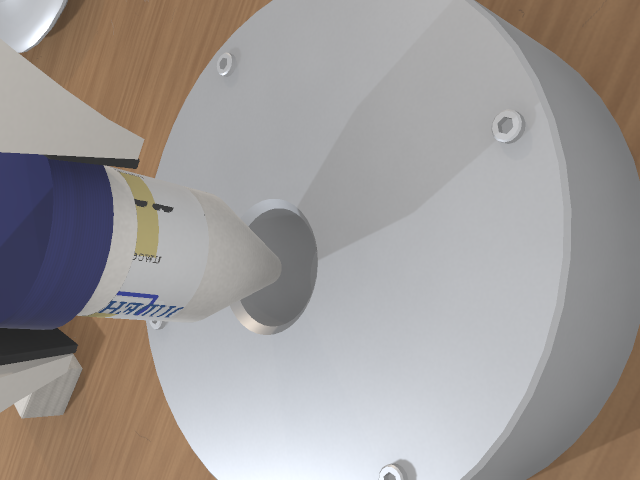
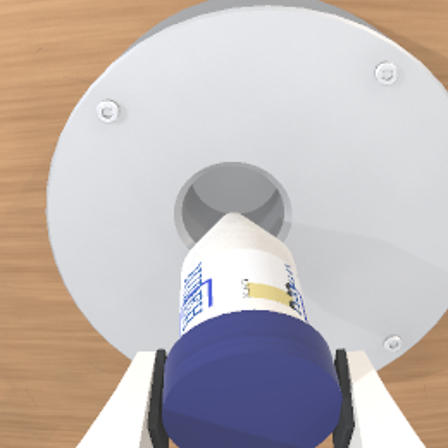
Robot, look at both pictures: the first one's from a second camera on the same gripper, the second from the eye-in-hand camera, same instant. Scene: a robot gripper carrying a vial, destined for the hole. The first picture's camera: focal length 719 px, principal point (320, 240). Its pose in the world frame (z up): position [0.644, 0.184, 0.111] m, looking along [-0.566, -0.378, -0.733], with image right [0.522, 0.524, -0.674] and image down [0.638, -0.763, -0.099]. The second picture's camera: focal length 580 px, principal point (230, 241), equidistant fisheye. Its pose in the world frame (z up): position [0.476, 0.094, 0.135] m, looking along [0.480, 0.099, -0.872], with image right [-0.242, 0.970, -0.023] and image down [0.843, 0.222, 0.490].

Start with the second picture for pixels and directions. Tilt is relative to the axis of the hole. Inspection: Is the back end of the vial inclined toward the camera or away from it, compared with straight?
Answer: The back end is inclined 3.3° away from the camera.
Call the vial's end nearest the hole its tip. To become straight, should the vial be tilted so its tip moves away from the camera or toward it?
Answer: It should be tilted so its tip moves away from the camera.
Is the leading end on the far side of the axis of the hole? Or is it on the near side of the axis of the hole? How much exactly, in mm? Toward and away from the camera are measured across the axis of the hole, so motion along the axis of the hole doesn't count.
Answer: 1.6 mm to the far side
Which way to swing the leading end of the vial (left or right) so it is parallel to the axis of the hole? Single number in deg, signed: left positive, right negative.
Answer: -4.3
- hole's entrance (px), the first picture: (267, 266)
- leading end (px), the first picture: (270, 269)
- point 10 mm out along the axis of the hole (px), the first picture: (235, 263)
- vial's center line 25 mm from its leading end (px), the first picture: (190, 256)
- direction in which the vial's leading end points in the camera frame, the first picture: [0.60, 0.14, 0.78]
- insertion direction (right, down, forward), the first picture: [0.67, 0.10, 0.73]
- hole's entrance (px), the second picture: (232, 217)
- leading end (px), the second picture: (233, 223)
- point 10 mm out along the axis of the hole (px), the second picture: (232, 234)
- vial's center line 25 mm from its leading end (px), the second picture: (238, 278)
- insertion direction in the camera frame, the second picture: [0.02, -0.49, 0.87]
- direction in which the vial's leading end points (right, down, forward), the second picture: [-0.05, -0.54, 0.84]
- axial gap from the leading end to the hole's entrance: 0.5 mm
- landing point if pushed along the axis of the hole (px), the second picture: (233, 222)
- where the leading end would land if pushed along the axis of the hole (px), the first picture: (271, 269)
